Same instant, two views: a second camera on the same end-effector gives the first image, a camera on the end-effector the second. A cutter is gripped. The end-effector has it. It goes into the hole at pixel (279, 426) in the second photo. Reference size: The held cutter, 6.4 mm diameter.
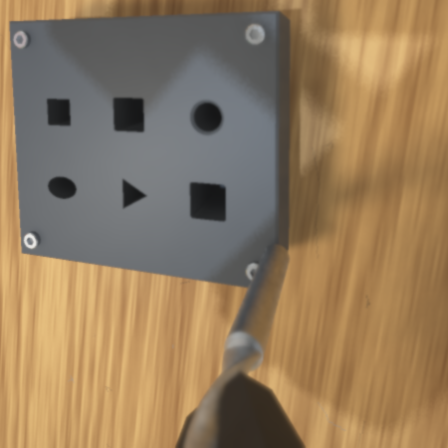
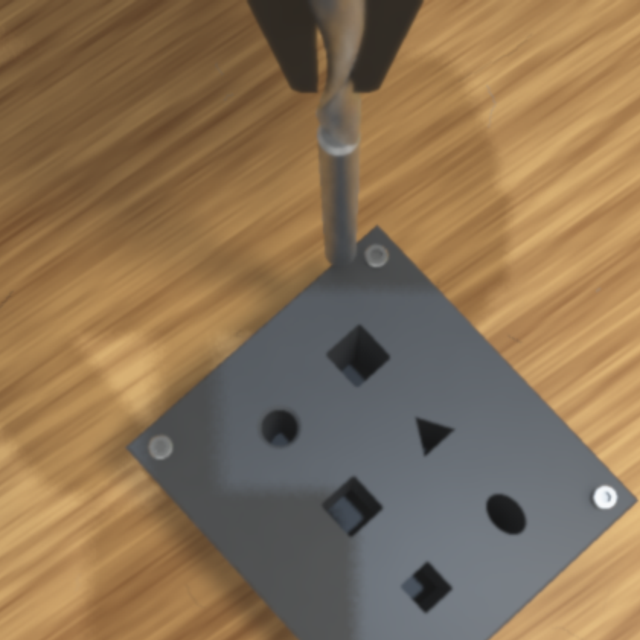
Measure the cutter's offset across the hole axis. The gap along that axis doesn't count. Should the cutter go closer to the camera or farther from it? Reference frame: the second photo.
Closer
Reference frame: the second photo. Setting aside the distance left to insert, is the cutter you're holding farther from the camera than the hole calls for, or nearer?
Farther
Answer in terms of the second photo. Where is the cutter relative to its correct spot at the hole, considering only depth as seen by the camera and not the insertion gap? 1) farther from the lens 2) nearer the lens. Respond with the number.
1
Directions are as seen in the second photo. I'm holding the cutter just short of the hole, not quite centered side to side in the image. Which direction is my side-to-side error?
Rightward.
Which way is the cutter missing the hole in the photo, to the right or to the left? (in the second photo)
It's missing it to the right.
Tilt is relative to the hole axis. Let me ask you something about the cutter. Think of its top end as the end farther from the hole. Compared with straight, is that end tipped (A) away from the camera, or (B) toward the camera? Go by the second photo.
B
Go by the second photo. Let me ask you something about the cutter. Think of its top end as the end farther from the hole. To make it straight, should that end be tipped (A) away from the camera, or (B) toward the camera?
A
